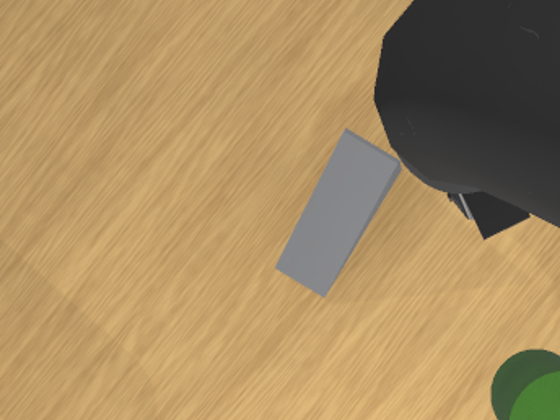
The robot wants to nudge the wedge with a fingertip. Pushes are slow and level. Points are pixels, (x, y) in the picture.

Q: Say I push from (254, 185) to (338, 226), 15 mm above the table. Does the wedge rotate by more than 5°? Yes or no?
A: Yes

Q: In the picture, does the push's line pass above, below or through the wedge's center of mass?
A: Below it

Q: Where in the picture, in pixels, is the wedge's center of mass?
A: (347, 197)

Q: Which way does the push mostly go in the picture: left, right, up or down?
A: right
